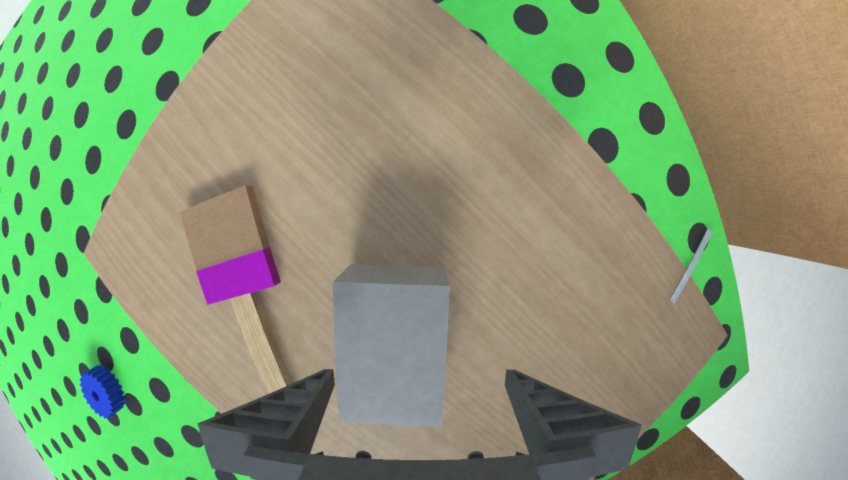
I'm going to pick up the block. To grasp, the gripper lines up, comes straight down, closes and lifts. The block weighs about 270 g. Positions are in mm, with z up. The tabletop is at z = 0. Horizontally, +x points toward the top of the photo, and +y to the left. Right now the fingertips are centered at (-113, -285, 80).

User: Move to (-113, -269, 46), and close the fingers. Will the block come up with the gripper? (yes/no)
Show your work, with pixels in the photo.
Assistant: Open fingertips: (320, 349) and (465, 351)
Their height above the table: 46 mm
Way in: clear.
The fingers overlap it by 8 mm from their tips.
Width at the pads: 61 mm
Once gripped, the pads press on it head-on.
Weight: about 270 g
Center of mass: (393, 342), 3 mm horizontally from the middle of where it's gripped
The pads can hold that.
Answer: yes

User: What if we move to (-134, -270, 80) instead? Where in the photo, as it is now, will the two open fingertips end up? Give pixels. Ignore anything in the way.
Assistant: (309, 410) and (472, 414)

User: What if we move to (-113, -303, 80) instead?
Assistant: (368, 378) and (538, 375)
